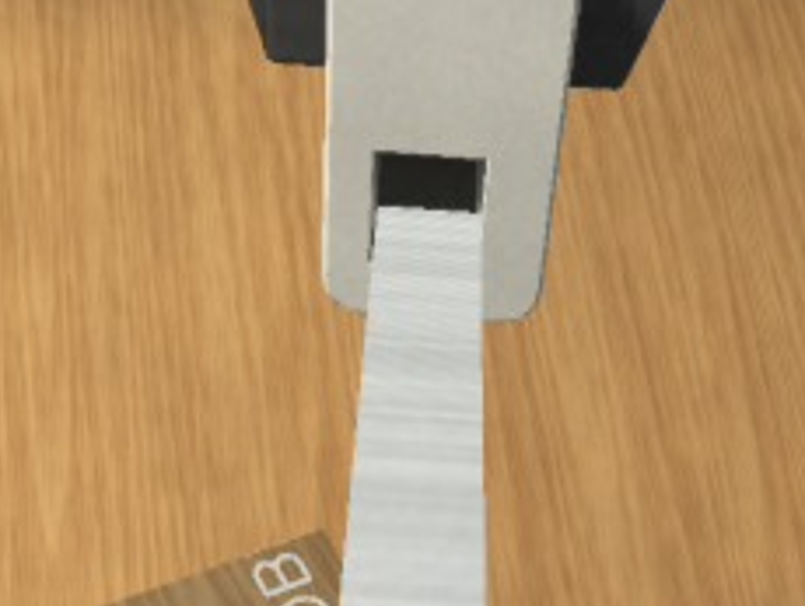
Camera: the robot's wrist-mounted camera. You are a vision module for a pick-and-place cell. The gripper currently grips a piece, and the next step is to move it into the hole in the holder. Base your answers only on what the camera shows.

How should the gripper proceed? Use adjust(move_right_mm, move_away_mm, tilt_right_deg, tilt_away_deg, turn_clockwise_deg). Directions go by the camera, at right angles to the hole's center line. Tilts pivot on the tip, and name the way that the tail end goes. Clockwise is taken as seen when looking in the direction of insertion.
adjust(0.0, -0.2, 0, 0, 0)
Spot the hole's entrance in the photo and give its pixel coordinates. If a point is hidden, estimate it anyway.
(427, 212)
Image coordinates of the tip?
(425, 258)
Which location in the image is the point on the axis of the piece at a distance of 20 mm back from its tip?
(420, 375)
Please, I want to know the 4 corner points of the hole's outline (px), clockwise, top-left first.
(375, 152), (487, 161), (476, 269), (370, 261)
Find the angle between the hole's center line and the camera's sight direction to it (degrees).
23
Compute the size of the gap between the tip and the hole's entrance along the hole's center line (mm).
9
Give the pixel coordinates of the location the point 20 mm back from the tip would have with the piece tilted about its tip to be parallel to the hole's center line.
(420, 376)
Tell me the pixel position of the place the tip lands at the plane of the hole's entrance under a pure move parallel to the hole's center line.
(427, 214)
